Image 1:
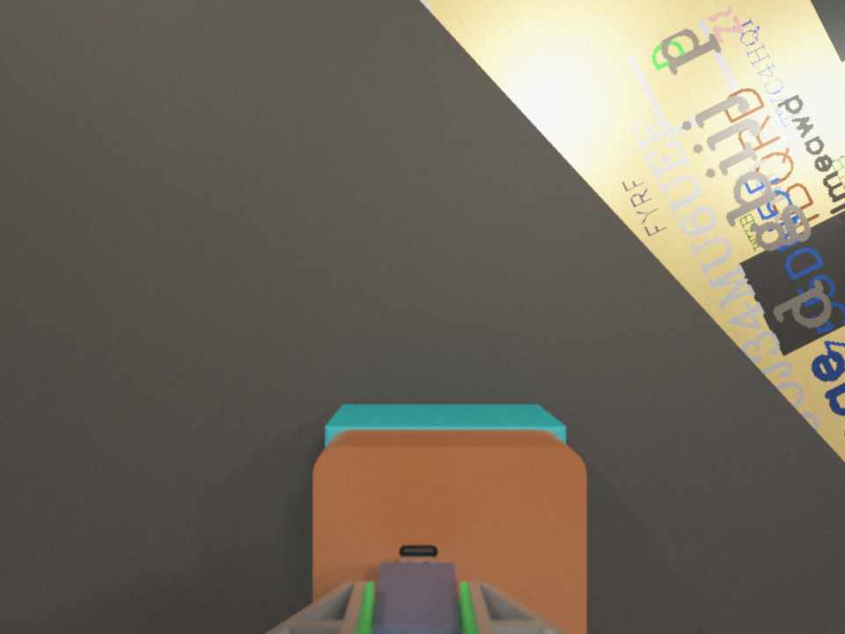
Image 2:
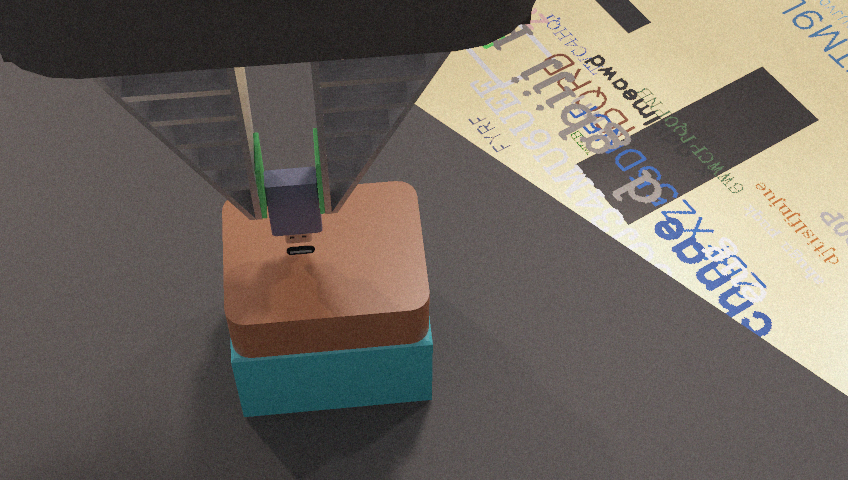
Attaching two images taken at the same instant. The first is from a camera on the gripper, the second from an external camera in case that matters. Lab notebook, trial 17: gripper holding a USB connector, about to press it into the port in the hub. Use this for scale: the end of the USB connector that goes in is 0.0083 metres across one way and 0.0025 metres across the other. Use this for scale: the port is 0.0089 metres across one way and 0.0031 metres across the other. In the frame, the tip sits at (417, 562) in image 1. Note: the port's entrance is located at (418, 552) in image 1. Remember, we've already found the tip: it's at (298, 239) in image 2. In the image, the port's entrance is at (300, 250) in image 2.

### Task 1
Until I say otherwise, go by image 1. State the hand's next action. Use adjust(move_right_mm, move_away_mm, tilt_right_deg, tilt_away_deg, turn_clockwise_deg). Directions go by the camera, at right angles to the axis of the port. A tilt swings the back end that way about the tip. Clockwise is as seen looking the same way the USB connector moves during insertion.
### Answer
adjust(0.1, 0.0, 0, 0, 0)
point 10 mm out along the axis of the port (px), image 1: (418, 571)
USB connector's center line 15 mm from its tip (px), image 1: (417, 595)
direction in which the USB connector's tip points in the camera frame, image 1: [0.01, 0.00, 1.00]
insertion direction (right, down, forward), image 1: [0.00, 0.00, 1.00]
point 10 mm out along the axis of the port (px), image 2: (298, 231)
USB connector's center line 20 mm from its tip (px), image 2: (293, 200)
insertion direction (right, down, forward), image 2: [0.00, 0.57, 0.82]
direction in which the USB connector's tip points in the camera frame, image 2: [0.00, 0.57, 0.82]
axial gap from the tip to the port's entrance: 5.5 mm
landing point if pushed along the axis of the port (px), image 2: (300, 250)
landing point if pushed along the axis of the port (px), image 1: (418, 551)
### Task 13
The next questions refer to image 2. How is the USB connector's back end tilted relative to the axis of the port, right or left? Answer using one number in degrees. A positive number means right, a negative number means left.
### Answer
0
